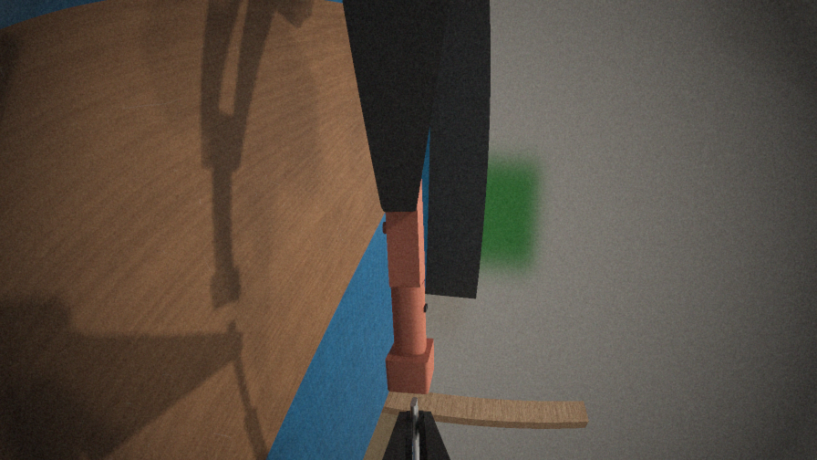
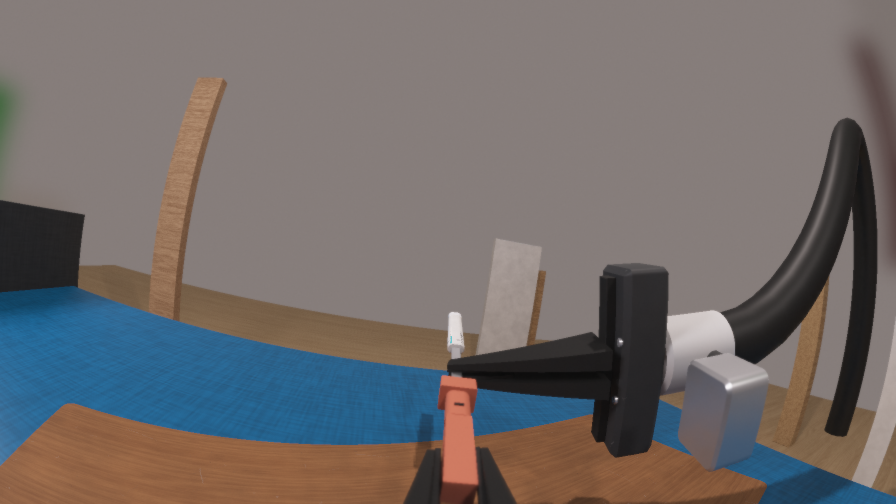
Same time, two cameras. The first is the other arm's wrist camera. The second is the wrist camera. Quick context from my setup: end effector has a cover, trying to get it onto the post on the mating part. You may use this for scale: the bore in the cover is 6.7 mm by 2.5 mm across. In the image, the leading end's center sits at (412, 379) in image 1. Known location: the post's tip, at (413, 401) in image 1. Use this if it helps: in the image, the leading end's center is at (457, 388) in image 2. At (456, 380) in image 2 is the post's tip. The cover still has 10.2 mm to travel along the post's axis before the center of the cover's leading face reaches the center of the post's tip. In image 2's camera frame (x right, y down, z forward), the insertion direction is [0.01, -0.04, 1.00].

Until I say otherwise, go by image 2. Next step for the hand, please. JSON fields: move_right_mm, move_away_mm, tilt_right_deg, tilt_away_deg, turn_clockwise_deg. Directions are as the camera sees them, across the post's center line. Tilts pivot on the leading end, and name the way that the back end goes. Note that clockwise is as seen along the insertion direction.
{"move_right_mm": 0.0, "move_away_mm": -0.2, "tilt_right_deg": 0, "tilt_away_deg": 0, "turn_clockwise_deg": 0}
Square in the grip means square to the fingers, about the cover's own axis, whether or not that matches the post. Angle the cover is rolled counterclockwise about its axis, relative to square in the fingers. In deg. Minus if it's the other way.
-9.5
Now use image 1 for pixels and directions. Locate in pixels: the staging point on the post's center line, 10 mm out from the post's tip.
(412, 379)
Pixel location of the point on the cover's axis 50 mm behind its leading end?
(405, 237)
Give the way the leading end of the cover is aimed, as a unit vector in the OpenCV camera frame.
[0.04, 0.99, 0.11]
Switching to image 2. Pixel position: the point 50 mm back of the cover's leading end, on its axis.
(457, 442)
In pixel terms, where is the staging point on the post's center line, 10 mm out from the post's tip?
(457, 388)
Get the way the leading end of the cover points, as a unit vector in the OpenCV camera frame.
[0.02, -0.04, 1.00]
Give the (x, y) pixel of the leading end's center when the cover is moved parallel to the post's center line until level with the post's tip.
(456, 380)
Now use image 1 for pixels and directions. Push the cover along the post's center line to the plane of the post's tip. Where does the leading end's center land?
(413, 401)
